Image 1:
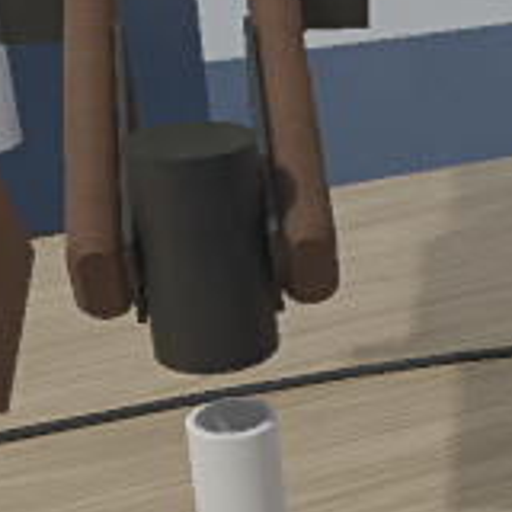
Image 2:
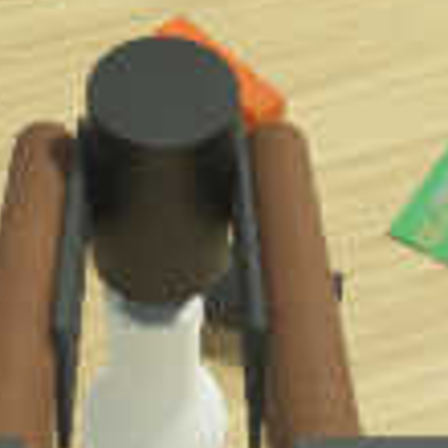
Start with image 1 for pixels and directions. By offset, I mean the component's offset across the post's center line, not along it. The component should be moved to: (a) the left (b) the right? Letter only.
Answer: b
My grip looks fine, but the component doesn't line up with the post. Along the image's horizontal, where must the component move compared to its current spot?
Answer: To the right of it.
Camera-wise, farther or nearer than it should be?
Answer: Farther
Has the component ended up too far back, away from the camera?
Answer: Yes
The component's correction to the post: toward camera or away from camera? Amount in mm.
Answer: Toward camera, 1.3 mm.
